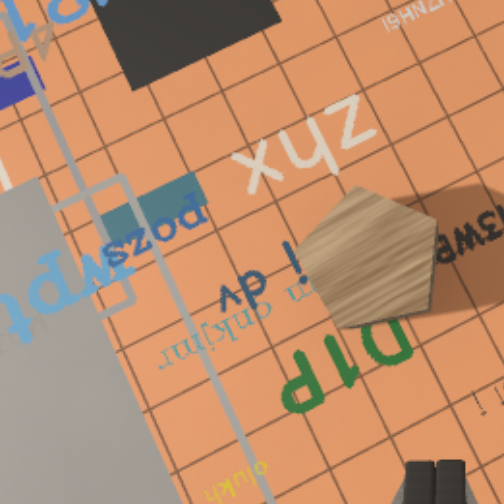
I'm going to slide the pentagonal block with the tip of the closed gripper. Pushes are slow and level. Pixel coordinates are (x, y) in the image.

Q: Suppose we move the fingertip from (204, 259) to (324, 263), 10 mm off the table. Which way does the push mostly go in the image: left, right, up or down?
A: right

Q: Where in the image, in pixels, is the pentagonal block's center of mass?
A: (376, 262)

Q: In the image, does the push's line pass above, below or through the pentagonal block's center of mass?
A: Through it

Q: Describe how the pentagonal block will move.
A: It slides along with almost no turn.
